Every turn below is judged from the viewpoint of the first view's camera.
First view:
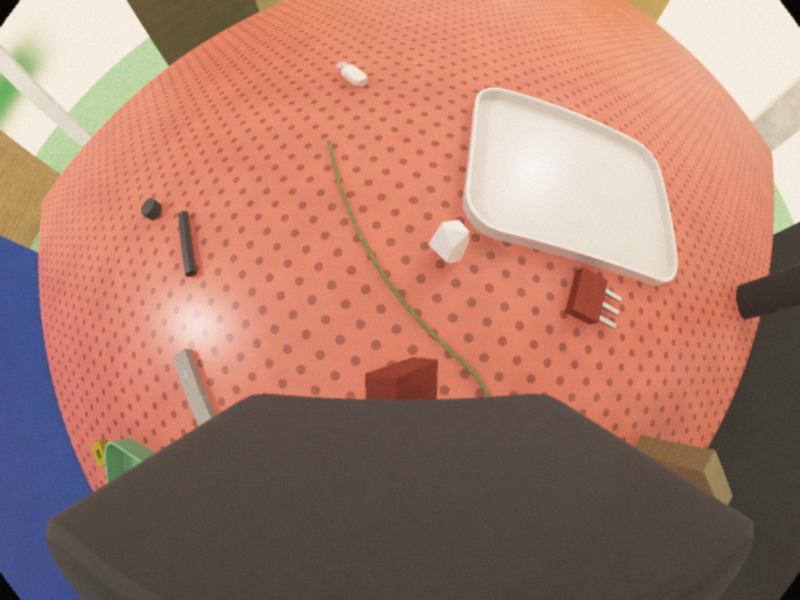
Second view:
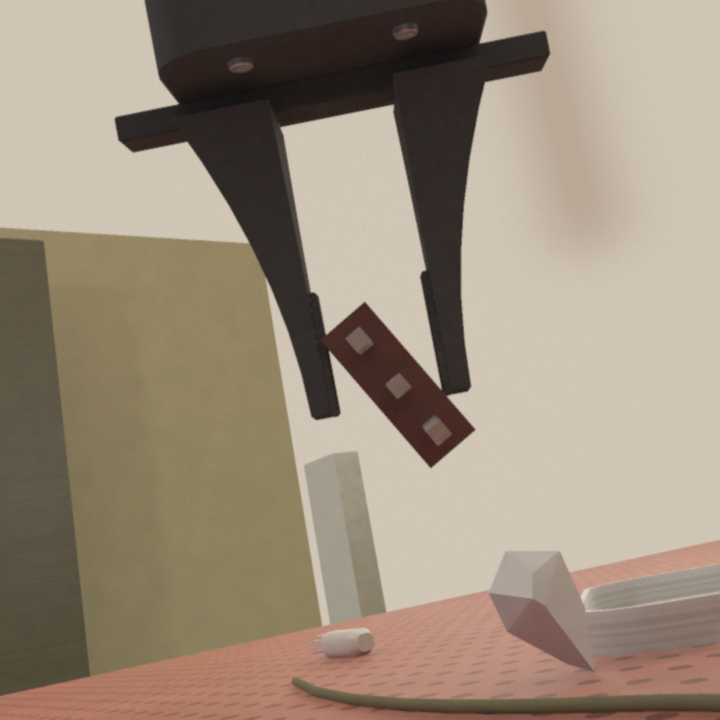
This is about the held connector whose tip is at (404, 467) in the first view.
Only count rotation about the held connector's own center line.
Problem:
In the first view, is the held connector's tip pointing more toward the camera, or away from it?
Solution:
away
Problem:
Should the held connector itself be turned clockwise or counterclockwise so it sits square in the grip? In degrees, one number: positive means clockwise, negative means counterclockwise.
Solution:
-30
